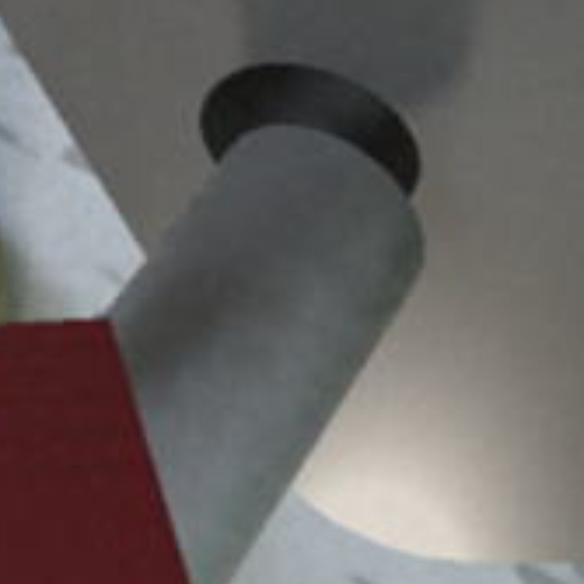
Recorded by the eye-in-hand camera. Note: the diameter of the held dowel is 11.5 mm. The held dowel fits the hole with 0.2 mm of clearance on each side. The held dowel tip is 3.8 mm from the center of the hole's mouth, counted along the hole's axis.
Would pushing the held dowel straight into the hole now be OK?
No. Swing the held dowel's tail end 13° to the right and 4° away from the viewer, pivoting on its tip. Shift the held dowel 1.7 mm to the left and 0.6 mm toward the viewer. Then push it straight in.
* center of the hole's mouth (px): [308, 145]
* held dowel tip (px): [320, 216]
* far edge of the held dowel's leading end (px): [296, 287]
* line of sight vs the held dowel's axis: 48°
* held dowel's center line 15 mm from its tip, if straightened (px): [248, 454]
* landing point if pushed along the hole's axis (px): [336, 163]
